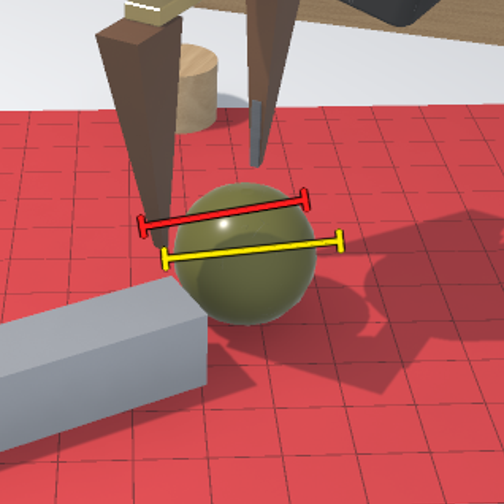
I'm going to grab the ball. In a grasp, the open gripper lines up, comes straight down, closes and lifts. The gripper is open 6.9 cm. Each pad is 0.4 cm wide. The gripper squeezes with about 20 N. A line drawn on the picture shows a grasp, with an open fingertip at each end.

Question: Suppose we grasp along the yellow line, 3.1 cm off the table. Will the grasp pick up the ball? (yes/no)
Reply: yes
